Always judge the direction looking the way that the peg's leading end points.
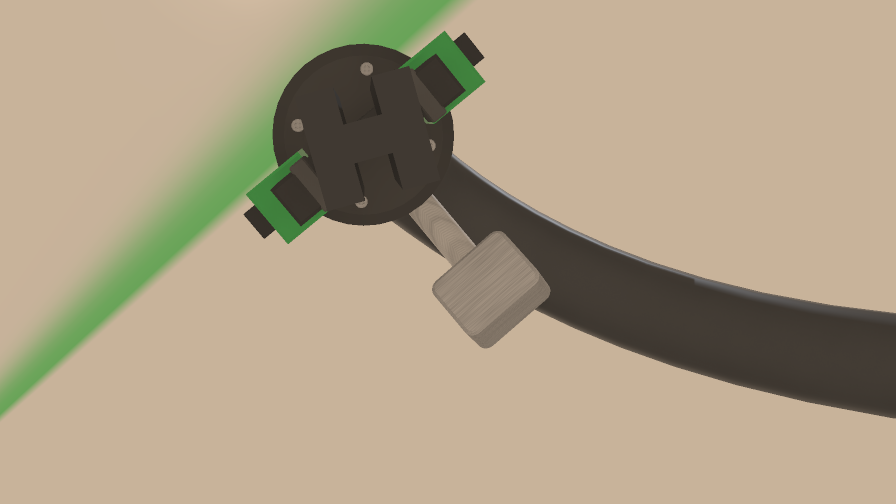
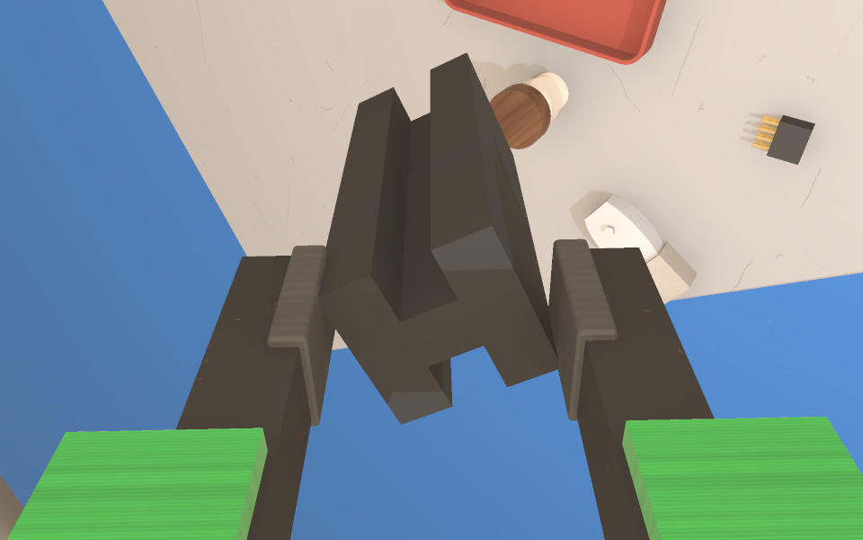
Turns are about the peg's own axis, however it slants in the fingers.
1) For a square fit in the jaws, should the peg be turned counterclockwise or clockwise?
clockwise
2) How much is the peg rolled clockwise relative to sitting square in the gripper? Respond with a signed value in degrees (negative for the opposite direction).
-24
